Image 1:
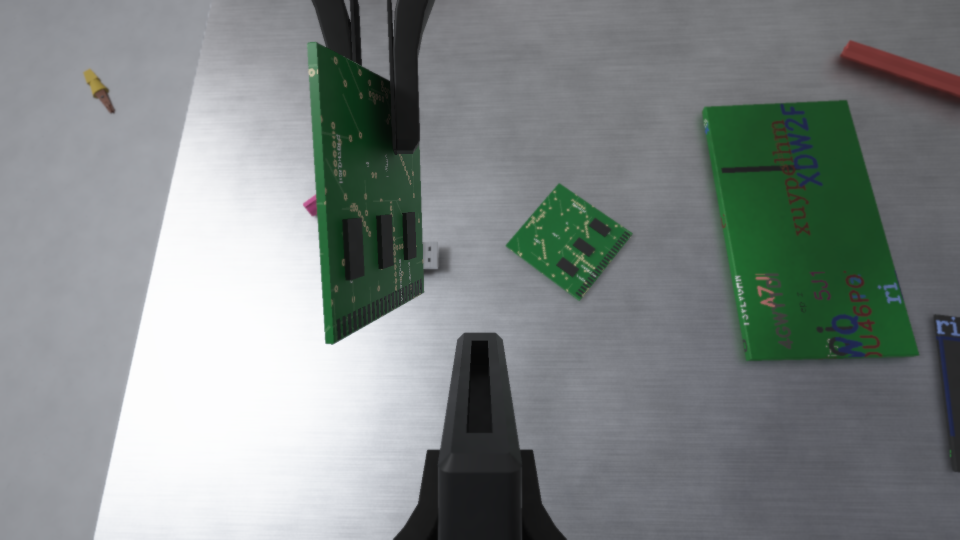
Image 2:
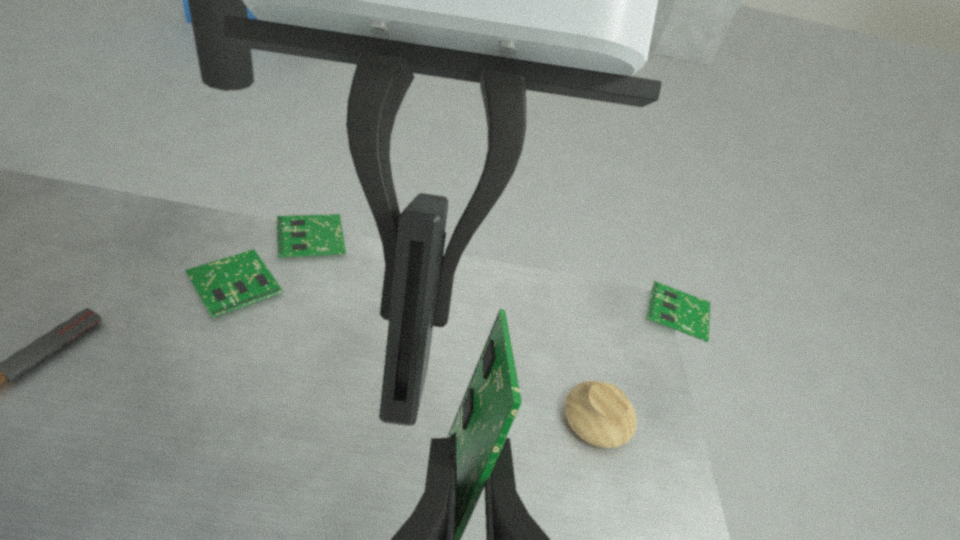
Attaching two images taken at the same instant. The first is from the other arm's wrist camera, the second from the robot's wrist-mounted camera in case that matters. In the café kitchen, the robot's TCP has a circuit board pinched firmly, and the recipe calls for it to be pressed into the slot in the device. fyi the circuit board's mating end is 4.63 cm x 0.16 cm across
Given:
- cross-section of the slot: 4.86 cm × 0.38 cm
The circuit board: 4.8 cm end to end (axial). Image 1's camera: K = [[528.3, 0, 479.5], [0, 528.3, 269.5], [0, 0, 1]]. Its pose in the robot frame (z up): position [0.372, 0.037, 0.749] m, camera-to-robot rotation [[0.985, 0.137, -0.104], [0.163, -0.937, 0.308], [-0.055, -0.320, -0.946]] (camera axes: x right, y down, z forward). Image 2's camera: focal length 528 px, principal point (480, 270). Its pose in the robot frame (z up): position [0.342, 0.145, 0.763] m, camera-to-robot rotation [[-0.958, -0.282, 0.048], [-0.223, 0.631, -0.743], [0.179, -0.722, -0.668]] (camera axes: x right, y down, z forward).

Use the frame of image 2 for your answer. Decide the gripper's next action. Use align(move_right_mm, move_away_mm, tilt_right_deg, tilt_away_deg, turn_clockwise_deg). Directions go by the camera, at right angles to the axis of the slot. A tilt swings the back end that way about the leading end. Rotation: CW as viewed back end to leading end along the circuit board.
align(-20.2, -10.1, -1, 0, -13)
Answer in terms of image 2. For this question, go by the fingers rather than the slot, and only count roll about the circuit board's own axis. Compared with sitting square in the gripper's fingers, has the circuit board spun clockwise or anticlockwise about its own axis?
Clockwise
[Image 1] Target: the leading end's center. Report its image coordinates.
(384, 313)
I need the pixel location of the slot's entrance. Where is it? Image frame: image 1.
(479, 375)
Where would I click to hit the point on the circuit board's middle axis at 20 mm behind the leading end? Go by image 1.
(380, 217)
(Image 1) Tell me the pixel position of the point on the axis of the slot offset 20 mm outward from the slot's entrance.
(479, 271)
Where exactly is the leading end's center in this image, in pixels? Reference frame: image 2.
(471, 384)
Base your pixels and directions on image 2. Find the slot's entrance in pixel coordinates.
(408, 324)
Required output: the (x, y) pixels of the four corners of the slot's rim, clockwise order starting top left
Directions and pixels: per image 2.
(410, 240), (424, 242), (405, 401), (393, 400)
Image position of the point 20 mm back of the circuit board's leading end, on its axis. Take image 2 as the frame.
(471, 424)
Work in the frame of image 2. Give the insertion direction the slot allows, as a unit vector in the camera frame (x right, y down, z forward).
[0.00, -0.26, 0.96]
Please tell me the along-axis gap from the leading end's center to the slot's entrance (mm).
9.5
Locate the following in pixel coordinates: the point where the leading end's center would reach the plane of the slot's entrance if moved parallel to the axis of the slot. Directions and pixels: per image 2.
(471, 368)
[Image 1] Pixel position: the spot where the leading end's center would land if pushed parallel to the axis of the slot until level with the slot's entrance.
(385, 357)
